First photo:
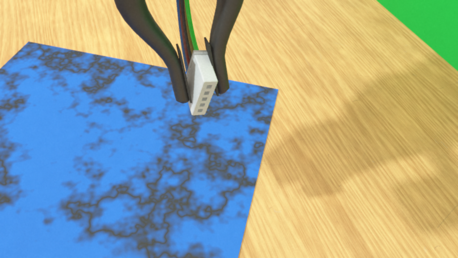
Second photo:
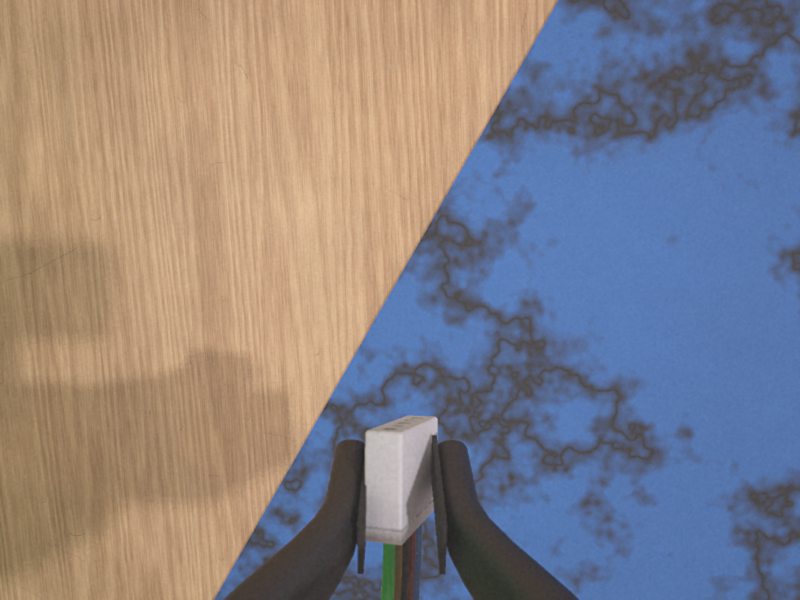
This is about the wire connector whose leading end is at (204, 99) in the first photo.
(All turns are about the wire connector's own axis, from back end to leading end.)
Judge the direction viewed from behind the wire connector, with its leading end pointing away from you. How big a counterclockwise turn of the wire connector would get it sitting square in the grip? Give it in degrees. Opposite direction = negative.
-18
